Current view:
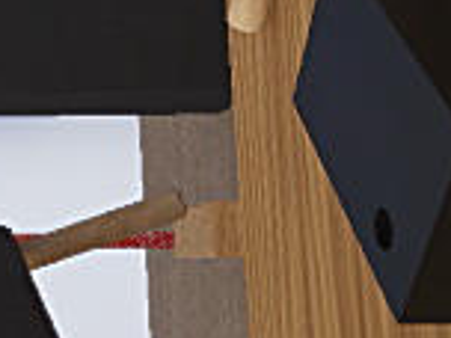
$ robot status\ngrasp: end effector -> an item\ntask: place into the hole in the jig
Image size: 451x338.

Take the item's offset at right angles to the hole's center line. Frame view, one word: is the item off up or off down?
up
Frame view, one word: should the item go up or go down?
down
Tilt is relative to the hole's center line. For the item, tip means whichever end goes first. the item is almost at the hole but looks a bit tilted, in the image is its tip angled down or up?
its tip is angled up.
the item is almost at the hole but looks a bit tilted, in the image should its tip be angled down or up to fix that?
its tip should be angled down.
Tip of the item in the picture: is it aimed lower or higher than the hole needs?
higher
